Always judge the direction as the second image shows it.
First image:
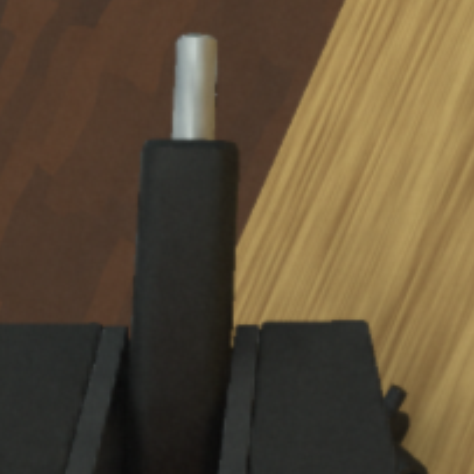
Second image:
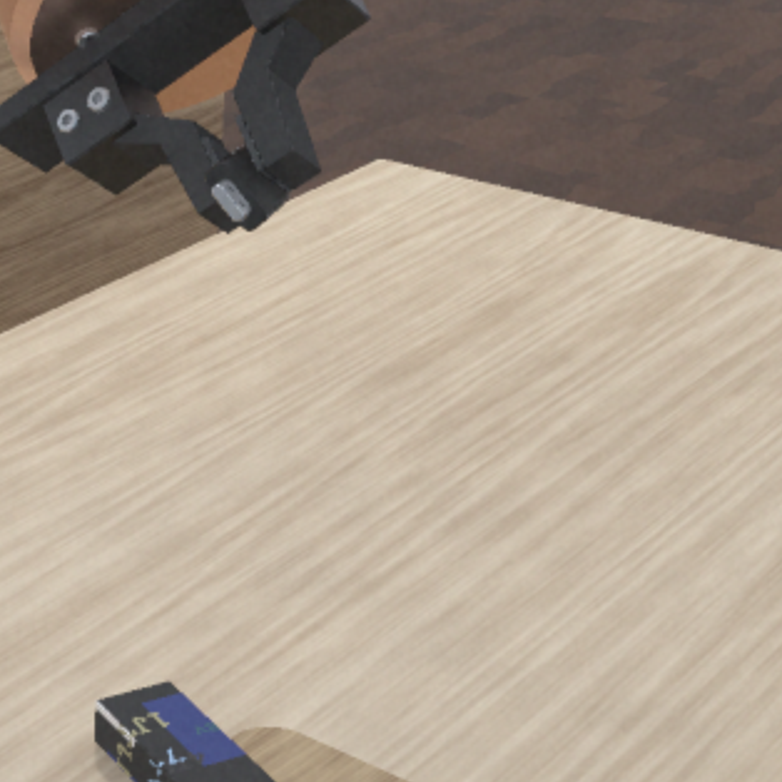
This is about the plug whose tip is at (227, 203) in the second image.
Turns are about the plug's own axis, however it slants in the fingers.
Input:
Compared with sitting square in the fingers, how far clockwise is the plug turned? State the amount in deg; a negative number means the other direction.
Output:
-4
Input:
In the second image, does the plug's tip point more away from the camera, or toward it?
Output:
toward
